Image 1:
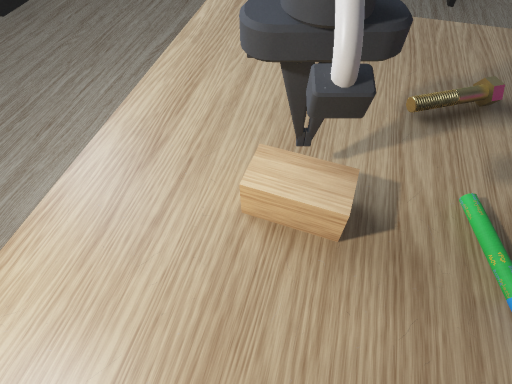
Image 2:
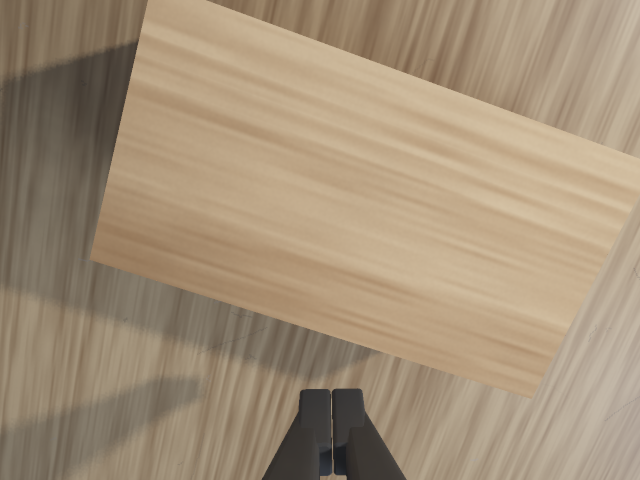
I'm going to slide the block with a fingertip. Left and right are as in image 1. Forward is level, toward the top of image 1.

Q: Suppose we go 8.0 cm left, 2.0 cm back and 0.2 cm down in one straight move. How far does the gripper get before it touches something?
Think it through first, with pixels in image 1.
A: Path of the gripper's tip: (303, 144) to (221, 161)
Height above the table: 4.2 cm to 3.9 cm
After 2.2 cm, a finger hits the block at (275, 147).
Answer: About 2.2 cm
